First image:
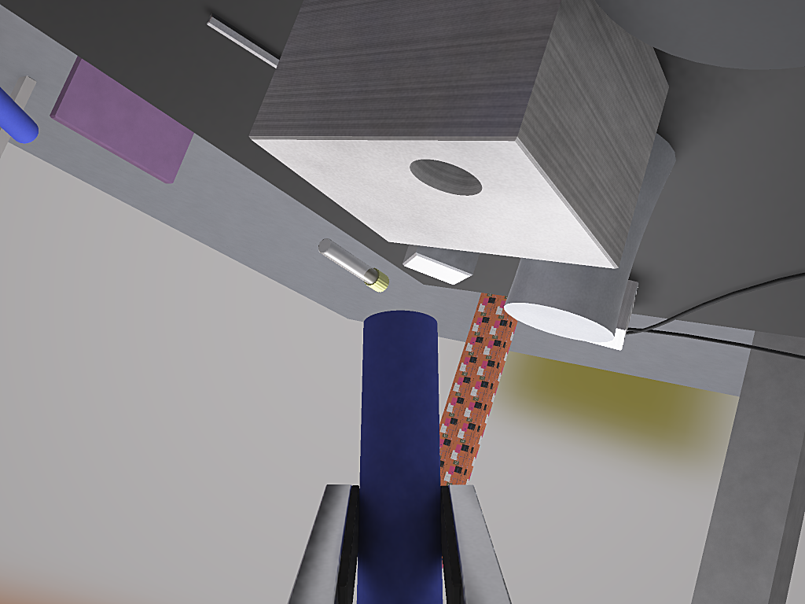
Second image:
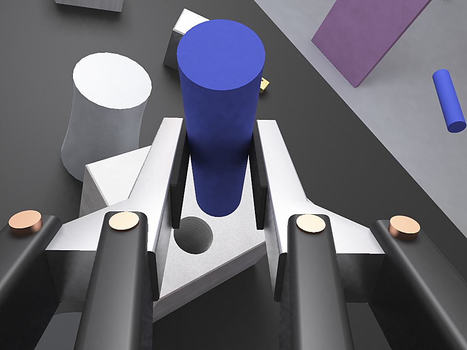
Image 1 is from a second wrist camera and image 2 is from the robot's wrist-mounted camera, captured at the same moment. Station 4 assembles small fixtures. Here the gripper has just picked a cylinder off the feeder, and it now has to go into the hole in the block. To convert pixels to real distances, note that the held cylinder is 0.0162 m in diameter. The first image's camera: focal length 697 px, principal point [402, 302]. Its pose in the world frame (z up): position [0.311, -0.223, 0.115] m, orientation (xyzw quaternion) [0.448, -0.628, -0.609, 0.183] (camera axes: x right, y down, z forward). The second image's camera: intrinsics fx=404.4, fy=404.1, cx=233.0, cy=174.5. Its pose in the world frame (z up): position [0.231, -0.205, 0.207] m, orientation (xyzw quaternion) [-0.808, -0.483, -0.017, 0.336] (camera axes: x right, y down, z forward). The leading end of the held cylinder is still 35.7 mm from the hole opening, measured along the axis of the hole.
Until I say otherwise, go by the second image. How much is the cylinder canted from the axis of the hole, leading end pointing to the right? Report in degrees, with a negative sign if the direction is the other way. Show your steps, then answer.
Leading end at [218, 195]
50 mm back along its center line: [219, 123]
If it were straight, that would be at [280, 101]
The difference has a component of 58.6 px to the left
At about 3.81 px/mm, that's 58.6 / 3.81 = 15.4 mm
Its tail end leans asin(15.4 / 50) = 18° that way, so its leading end points to the right
=> +18
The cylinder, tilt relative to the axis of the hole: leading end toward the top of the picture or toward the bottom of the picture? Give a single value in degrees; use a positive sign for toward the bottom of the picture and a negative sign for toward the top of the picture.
-11
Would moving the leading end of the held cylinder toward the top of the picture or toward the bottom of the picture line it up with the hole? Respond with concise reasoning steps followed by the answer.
Leading end at [218, 195], hole at [193, 234]
Gap along the axis ≈ 35.7 mm
Pushed straight in, it lands at [191, 236]
Its miss has a component of 1.9 px toward the bottom of the picture
Scale that way ≈ 2.15 px/mm
Offset = 1.9 / 2.15 = 0.9 mm
=> up
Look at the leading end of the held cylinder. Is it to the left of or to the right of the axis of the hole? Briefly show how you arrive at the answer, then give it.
Leading end at [218, 195], hole at [193, 234]
Gap along the axis ≈ 35.7 mm
Pushed straight in, it lands at [191, 236]
Its miss has a component of 2.2 px to the left
Scale that way ≈ 2.3 px/mm
Offset = 2.2 / 2.3 = 1.0 mm
=> left
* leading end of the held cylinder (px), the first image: [400, 324]
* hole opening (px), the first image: [445, 178]
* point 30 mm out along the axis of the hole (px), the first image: [404, 299]
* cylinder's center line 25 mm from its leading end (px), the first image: [400, 438]
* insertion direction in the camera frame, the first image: [0.32, -0.93, 0.19]
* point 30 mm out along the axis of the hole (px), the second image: [216, 201]
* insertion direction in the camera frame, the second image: [-0.35, 0.53, 0.77]
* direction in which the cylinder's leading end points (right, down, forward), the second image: [-0.04, 0.39, 0.92]
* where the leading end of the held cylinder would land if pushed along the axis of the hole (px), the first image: [449, 177]
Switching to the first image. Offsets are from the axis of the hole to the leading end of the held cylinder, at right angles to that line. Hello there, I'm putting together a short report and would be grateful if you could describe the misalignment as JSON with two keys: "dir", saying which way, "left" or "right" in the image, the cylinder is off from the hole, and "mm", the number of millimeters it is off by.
{"dir": "right", "mm": 0.9}
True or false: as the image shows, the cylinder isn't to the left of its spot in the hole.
True
